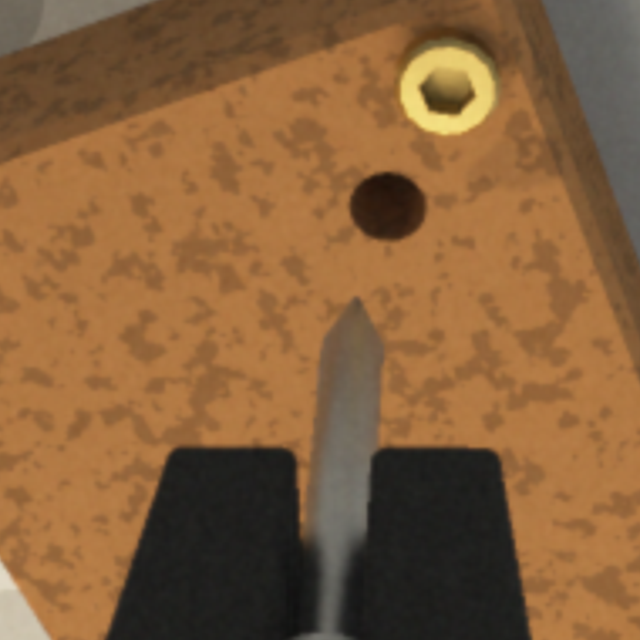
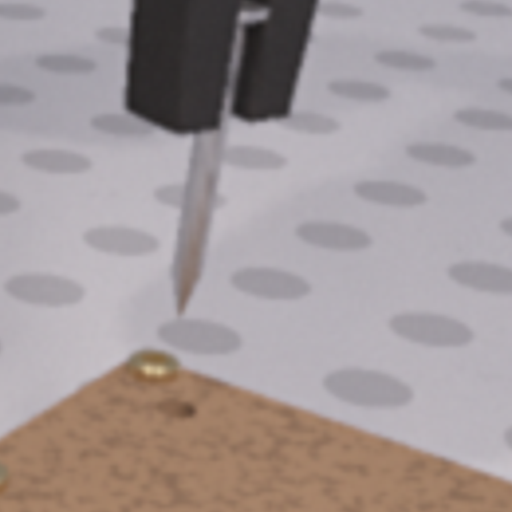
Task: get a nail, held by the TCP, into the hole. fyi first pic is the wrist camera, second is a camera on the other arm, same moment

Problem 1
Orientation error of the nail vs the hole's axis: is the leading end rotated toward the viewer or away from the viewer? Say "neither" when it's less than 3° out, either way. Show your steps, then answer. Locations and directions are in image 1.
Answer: If it were straight, the nail would be seen about 31° from end-on
It's seen about 31° from end-on
Its back end leans 31 - 31 = 0°
Answer: neither

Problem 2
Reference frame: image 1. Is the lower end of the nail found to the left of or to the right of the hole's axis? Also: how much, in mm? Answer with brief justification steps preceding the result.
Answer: Leading end at [356, 300], hole at [388, 207]
Gap along the axis ≈ 12.9 mm
Pushed straight in, it lands at [364, 199]
Its miss has a component of 24.5 px to the left
Scale that way ≈ 14.97 px/mm
Offset = 24.5 / 14.97 = 1.6 mm
Answer: Left, 1.6 mm

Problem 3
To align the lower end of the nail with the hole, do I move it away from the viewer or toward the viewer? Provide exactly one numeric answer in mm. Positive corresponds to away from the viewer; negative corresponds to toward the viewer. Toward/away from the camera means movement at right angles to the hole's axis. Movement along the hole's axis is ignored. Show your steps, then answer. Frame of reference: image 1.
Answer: Image 1: leading end at [356, 300], hole at [388, 207]
Image 2: leading end at [179, 315], hole at [175, 409]
Let g be the gap along the axis, d the offset away from image 1's camera, and s the offset to the right in image 1
s ≈ -1.6 mm
In image 1 it looks 5.8 mm out along the axis: 0.48 g + 0.88 d + 0.01 s = 5.8
In image 2 it looks 11.3 mm out along the axis: 0.9 g - 0.33 d + 0.28 s = 11.3
Solving: g = 12.9 mm, d = -0.4 mm
Answer: +0.4

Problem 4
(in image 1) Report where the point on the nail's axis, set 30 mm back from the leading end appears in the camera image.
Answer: [332, 603]

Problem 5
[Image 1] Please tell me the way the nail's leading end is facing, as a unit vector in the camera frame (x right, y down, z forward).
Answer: [0.00, -0.62, 0.79]

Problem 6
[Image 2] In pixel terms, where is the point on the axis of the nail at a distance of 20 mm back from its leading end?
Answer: [206, 159]

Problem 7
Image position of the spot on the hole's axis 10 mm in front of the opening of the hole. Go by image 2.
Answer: [188, 336]

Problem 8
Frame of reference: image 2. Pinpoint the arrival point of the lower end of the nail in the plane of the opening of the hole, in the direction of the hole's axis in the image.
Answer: [163, 409]
